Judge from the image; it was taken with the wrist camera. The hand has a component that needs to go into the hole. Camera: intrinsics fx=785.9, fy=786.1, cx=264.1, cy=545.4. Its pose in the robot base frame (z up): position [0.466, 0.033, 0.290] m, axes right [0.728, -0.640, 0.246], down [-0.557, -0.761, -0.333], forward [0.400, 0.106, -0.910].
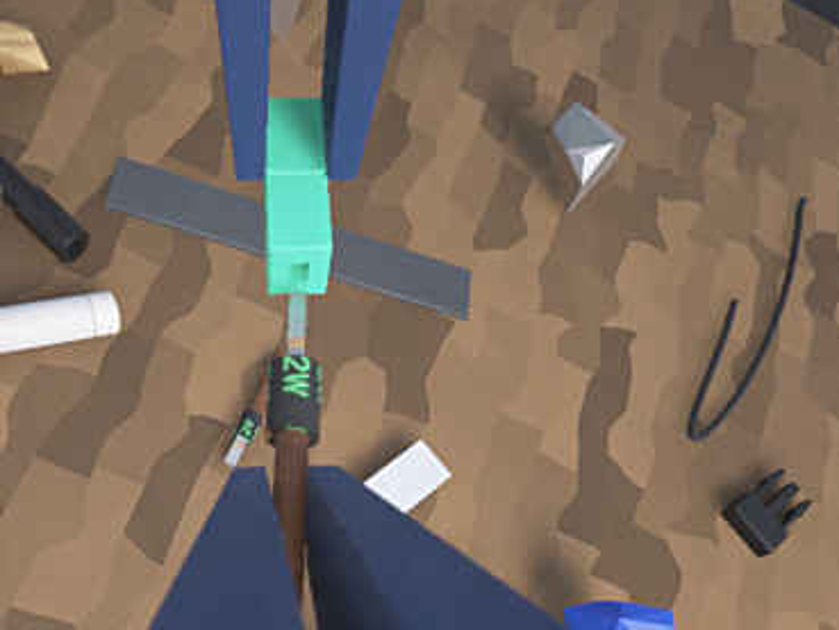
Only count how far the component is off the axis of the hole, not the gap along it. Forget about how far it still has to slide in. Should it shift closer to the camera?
Yes
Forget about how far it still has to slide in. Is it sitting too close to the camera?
No
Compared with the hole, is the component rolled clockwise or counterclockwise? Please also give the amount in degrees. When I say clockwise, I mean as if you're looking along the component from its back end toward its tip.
Hard to tell from this view: somewhere between 17° clockwise and 13° counterclockwise. I'd look again from closer, or from another side.
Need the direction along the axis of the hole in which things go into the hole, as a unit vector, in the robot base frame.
[0.63, 0.78, 0.02]
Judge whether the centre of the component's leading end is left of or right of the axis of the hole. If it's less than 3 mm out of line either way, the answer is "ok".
ok
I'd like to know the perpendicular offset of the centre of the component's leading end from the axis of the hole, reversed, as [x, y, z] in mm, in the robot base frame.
[-0.6, 0.4, 3.3]
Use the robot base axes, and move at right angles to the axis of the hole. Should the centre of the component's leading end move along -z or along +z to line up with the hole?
+z
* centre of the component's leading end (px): [297, 298]
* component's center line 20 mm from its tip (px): [293, 404]
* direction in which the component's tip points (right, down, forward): [0.05, -0.95, 0.32]
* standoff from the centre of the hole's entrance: 3 mm
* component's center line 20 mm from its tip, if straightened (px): [303, 404]
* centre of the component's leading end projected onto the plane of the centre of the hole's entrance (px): [297, 285]
